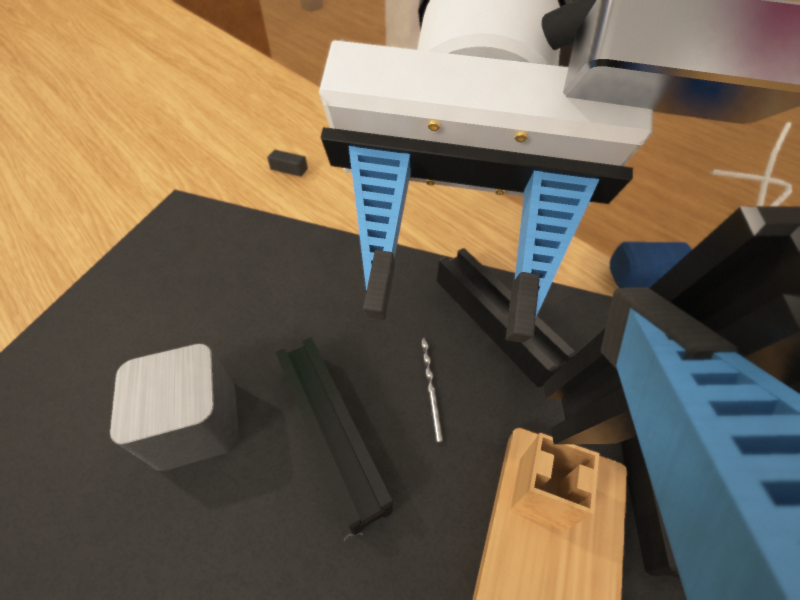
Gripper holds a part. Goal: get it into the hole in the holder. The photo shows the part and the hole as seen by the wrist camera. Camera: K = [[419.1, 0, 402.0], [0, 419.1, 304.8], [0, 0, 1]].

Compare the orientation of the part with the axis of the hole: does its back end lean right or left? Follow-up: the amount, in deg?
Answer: 0°
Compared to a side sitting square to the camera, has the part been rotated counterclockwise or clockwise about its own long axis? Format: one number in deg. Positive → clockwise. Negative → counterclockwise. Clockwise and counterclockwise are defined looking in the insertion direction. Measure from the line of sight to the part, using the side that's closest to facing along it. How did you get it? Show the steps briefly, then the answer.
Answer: Across its tip, its midline runs from (571, 387) to (582, 441)
Square to the camera, that would run from (560, 390) to (593, 437)
So it's rolled about 26° clockwise
=> 26
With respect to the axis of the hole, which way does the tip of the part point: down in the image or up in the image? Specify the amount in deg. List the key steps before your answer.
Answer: Tip at (576, 413)
50 mm back along its center line: (656, 367)
If it were straight, that would be at (645, 333)
The difference has a component of 34.7 px down in the image
At about 3.78 px/mm, that's 34.7 / 3.78 = 9.2 mm
Its back end leans asin(9.2 / 50) = 11° that way, so its tip points up in the image
=> up, 11°
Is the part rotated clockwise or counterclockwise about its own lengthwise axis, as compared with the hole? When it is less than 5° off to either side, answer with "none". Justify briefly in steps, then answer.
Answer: Across its tip, its midline runs from (571, 387) to (582, 441)
Matched to the hole, that would run from (581, 389) to (571, 439)
So it's rolled about 22° counterclockwise
=> counterclockwise
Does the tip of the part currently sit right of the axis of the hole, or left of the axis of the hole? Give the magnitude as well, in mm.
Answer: left, 4.1 mm
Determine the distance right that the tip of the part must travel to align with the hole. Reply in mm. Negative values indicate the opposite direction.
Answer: 4.1
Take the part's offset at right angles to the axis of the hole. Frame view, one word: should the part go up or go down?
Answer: down
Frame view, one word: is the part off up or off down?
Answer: up
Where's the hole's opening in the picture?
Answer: (565, 471)
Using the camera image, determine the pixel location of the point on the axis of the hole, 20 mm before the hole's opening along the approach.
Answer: (583, 454)
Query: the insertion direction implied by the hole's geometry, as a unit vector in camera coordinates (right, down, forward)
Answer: [-0.02, 0.61, 0.79]
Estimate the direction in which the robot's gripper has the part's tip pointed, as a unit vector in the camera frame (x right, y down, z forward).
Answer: [-0.02, 0.45, 0.89]
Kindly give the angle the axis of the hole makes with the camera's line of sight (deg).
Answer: 26°
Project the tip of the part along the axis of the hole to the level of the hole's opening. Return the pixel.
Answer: (549, 445)
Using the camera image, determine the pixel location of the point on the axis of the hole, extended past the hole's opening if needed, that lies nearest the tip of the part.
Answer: (596, 442)
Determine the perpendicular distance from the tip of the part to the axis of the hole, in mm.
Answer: 11.0 mm
